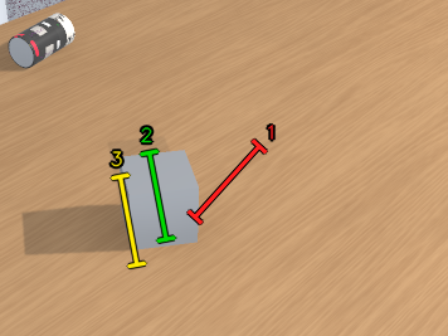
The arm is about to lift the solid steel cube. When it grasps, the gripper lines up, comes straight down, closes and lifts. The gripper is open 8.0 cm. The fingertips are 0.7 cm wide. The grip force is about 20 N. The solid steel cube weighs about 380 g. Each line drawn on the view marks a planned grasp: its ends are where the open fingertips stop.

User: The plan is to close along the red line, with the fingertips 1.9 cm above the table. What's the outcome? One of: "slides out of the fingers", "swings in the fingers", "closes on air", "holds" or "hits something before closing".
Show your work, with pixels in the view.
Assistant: Open fingertips: [195, 217] and [259, 146]
Way in: a finger hits the solid steel cube at [189, 188].
Answer: hits something before closing
